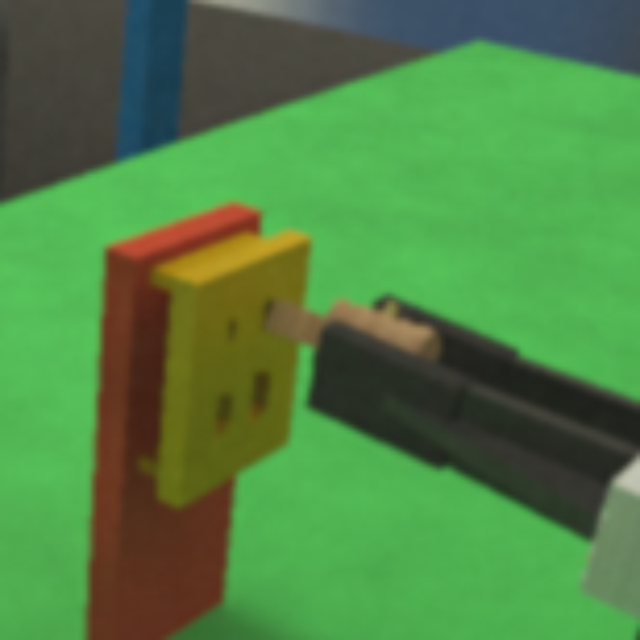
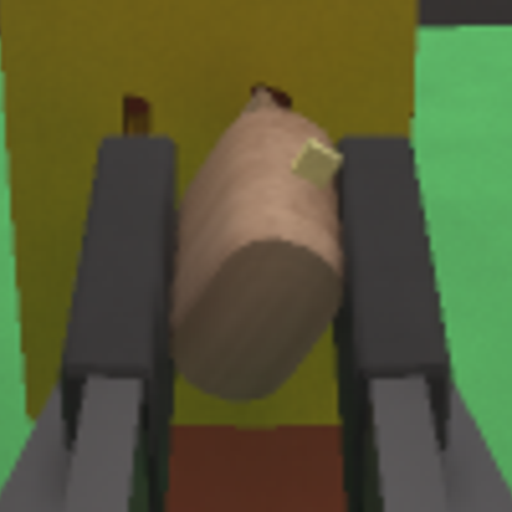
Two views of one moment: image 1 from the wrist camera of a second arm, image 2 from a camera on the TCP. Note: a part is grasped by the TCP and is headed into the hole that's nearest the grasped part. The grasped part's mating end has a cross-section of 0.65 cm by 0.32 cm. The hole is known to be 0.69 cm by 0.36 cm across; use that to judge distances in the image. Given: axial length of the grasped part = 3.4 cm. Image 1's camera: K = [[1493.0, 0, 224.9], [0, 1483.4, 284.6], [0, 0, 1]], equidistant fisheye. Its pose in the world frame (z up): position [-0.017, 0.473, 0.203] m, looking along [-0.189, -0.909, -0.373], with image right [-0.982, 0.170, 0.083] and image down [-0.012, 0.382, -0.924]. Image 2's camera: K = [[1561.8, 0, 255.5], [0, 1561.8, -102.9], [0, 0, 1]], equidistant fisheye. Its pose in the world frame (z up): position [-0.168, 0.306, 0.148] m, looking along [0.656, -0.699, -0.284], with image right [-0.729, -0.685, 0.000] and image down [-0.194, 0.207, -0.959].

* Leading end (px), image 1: (273, 315)
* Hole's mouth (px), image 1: (269, 313)
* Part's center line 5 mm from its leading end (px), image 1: (294, 323)
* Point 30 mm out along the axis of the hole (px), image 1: (399, 360)
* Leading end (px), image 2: (255, 122)
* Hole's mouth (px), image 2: (270, 118)
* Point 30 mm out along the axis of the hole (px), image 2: (274, 287)
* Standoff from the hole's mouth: 2.0 mm
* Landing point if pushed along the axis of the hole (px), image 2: (255, 113)
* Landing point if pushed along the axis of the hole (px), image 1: (265, 312)

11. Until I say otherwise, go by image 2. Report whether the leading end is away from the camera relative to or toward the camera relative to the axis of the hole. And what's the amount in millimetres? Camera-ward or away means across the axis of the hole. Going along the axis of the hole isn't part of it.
Toward, 0.5 mm

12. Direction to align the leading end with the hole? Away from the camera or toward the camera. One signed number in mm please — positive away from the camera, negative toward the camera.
0.5

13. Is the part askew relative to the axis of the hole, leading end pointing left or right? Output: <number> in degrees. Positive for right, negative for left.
0

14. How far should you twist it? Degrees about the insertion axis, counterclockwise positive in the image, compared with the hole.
+31

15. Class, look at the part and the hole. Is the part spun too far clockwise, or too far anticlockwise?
clockwise

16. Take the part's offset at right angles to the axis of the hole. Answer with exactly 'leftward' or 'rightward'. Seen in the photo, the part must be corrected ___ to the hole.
rightward

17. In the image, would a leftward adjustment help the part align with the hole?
No

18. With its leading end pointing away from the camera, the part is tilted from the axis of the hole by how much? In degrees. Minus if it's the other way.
0

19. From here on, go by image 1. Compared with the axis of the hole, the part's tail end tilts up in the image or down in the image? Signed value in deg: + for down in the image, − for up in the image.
0
